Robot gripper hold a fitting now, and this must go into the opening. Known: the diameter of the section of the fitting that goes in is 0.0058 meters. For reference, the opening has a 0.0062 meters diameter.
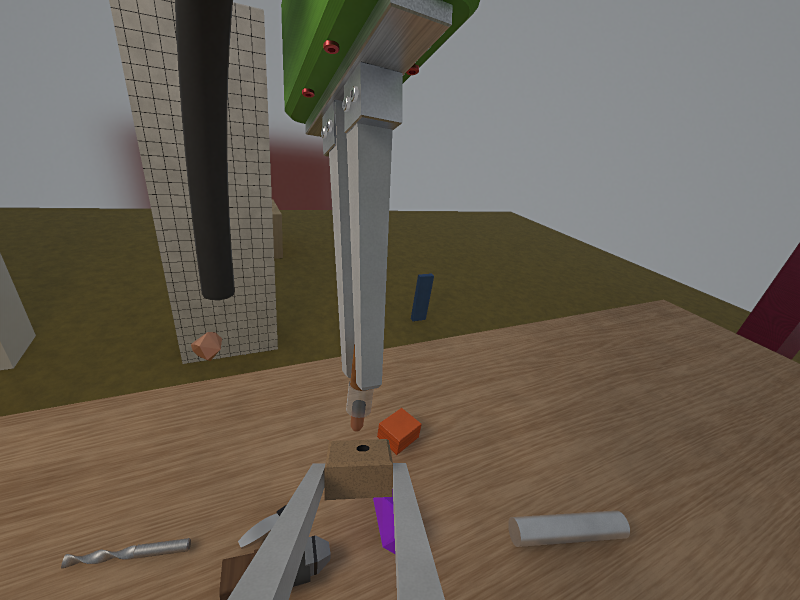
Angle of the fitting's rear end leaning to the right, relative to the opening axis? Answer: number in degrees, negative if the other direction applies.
5

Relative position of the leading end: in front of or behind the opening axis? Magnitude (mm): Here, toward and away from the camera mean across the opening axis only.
In front, 5.5 mm

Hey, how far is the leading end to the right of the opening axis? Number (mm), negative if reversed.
-3.1

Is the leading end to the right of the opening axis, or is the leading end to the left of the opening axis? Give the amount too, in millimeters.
Left, 3.1 mm

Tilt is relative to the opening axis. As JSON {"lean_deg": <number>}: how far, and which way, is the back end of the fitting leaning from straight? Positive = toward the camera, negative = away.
{"lean_deg": 14}

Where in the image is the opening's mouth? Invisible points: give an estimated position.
[362, 448]

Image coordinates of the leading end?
[356, 428]

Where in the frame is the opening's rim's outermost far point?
[362, 444]

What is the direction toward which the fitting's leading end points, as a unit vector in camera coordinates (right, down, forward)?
[-0.13, 0.94, 0.31]

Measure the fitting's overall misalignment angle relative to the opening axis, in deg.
15 degrees
